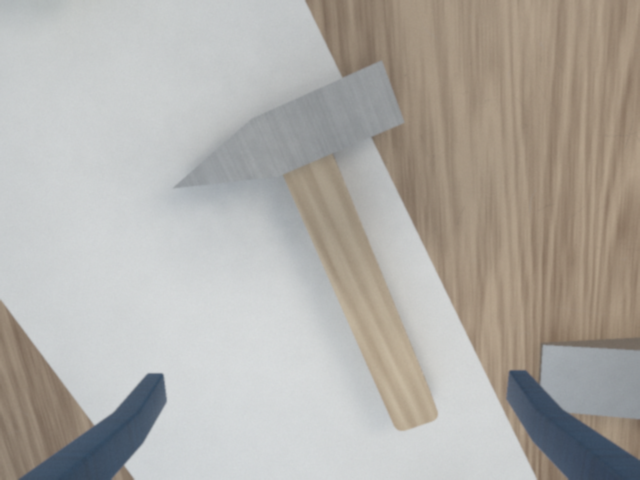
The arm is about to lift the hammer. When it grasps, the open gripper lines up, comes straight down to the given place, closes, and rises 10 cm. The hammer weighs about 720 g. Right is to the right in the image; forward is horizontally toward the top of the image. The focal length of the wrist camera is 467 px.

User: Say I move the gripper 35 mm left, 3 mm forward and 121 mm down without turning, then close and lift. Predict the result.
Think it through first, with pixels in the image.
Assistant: Open fingertips: (176, 261) and (365, 258)
Their height above the table: 10 mm
Way in: a finger hits the hammer at (368, 256).
Answer: A finger hits the hammer on the way in.

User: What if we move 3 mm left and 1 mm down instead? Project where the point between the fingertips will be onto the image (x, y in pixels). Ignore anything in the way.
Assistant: (325, 385)

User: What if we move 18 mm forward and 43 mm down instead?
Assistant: (334, 283)

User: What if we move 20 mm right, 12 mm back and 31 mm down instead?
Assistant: (386, 367)

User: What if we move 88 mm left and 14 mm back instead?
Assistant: (63, 422)

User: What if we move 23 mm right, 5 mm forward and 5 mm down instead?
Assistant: (406, 364)

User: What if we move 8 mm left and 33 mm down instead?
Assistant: (312, 337)

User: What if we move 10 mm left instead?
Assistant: (302, 386)

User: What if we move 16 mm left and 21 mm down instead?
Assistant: (290, 352)
